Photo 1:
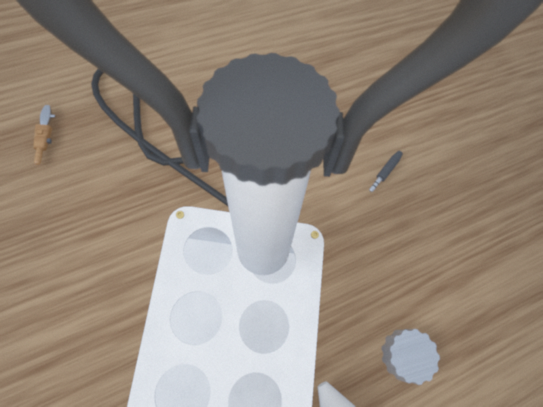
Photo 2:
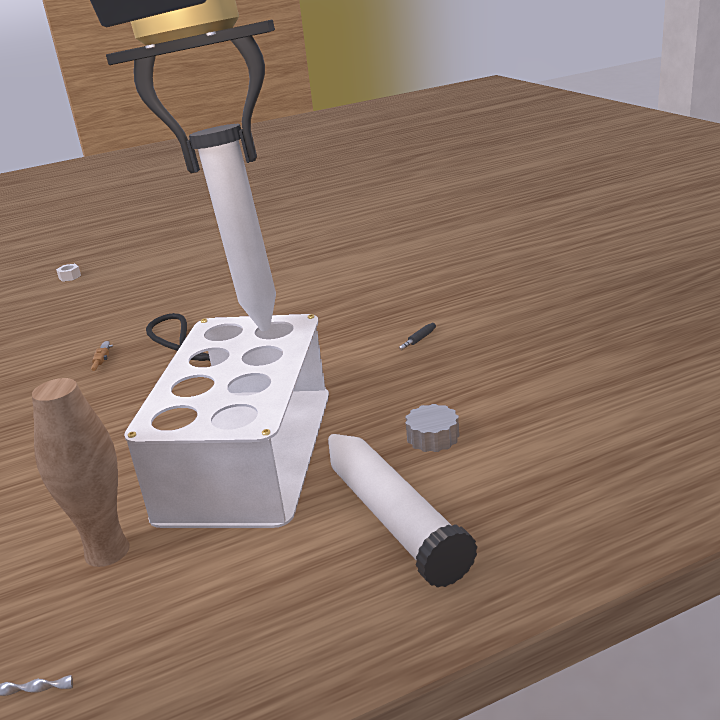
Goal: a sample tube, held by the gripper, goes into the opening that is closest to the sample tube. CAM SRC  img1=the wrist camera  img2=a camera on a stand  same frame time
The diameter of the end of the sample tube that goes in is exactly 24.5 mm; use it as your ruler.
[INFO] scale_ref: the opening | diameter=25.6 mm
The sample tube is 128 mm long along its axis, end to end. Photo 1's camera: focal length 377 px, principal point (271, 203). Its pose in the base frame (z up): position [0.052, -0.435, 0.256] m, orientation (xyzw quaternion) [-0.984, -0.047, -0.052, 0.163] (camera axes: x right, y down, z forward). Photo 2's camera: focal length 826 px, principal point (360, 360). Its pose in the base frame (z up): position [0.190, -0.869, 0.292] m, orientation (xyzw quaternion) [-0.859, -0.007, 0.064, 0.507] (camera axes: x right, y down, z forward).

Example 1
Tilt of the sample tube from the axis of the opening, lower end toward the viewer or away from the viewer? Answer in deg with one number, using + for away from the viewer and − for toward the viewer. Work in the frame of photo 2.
-6
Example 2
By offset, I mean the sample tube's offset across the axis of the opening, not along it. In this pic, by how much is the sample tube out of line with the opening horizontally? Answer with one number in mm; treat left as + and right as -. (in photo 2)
+5.4 mm
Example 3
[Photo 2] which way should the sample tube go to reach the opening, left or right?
right
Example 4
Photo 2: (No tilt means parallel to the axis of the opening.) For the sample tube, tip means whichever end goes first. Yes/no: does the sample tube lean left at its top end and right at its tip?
yes
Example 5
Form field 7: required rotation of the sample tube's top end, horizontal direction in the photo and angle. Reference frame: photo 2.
Right, 4°
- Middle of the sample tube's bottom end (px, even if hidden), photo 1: (262, 261)
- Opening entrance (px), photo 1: (272, 259)
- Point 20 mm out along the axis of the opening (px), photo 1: (277, 252)
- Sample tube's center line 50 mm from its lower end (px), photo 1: (264, 229)
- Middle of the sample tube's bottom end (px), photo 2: (265, 329)
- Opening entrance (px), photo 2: (274, 330)
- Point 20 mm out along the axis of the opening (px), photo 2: (269, 302)
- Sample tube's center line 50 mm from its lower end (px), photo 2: (246, 255)
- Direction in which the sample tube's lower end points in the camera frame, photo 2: [0.19, 0.90, 0.39]
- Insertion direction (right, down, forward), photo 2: [0.10, 0.87, 0.48]
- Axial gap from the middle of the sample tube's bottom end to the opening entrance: 1.9 mm
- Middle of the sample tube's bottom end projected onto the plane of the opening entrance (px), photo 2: (265, 331)
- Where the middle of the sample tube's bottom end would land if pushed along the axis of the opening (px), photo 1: (262, 262)
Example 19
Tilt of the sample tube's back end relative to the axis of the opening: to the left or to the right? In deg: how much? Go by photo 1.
Left, 5°
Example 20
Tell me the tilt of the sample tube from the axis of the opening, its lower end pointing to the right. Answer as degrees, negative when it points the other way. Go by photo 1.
5
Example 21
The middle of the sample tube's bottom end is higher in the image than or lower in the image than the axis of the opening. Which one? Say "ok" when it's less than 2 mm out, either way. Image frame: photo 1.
ok
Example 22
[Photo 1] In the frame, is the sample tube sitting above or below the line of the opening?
Below
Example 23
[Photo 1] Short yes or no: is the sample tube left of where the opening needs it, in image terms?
Yes
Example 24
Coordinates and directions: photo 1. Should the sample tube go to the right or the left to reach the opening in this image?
The right
